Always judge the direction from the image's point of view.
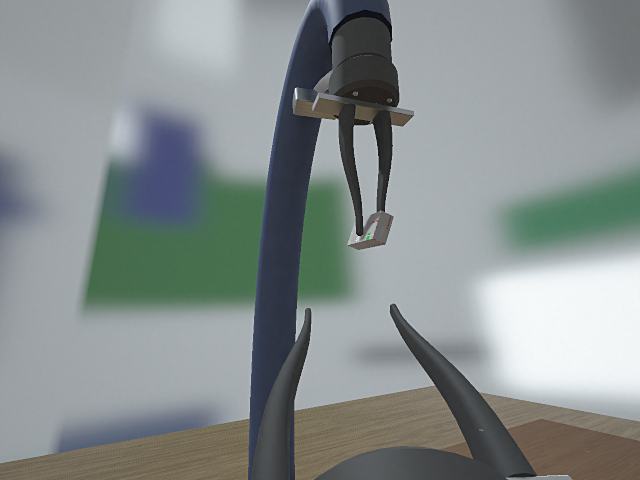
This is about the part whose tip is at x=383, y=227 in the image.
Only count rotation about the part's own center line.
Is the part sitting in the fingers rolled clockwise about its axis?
Yes
